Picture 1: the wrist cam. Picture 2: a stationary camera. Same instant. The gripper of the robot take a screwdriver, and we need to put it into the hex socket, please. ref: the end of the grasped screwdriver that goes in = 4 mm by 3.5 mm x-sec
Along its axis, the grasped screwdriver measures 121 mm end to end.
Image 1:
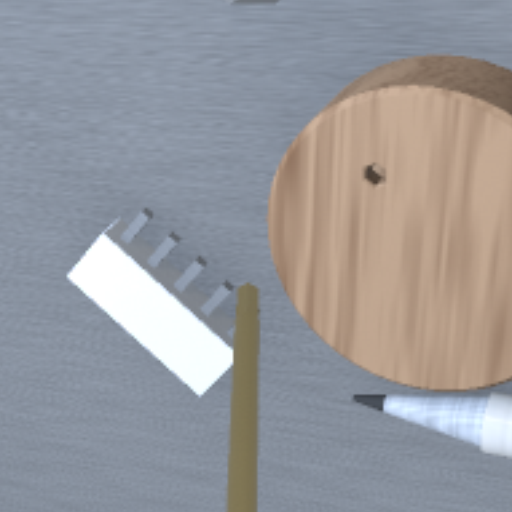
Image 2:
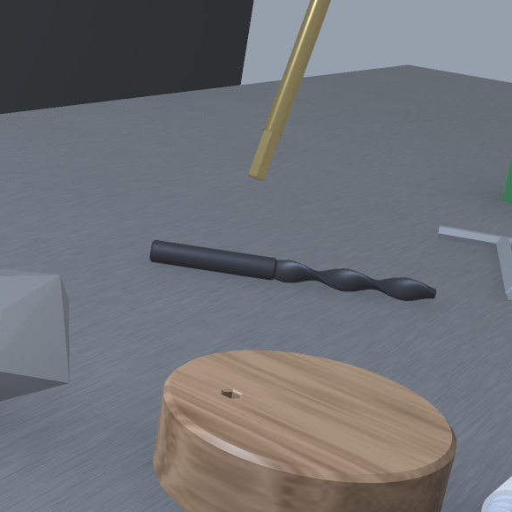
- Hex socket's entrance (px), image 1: [375, 175]
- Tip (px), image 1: [247, 292]
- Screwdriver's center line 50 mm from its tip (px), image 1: [242, 470]
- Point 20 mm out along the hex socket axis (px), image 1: [341, 218]
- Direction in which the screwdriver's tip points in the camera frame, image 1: [0.01, -0.50, 0.87]
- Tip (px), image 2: [255, 178]
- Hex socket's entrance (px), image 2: [231, 393]
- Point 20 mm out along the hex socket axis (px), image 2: [245, 312]
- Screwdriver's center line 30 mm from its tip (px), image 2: [305, 40]
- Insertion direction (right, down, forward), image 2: [-0.10, 0.93, 0.34]
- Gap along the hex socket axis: 51 mm
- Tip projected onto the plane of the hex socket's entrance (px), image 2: [218, 400]
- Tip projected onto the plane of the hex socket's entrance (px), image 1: [348, 172]

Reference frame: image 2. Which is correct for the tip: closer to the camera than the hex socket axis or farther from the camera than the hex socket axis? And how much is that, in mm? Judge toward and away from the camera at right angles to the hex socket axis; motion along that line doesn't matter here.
Closer, 5 mm

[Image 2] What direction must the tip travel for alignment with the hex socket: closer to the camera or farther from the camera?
Farther

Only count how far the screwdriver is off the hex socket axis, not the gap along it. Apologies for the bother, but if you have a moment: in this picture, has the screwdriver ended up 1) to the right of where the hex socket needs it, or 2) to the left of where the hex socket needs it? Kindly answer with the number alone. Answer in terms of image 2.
2

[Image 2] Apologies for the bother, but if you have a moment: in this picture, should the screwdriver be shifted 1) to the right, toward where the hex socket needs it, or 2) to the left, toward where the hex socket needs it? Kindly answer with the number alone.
1

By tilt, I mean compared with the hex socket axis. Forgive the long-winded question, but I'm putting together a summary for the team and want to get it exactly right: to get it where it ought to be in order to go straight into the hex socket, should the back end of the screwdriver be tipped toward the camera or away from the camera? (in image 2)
Toward

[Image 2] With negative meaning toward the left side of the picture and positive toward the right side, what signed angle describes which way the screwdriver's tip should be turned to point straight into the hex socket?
+10°
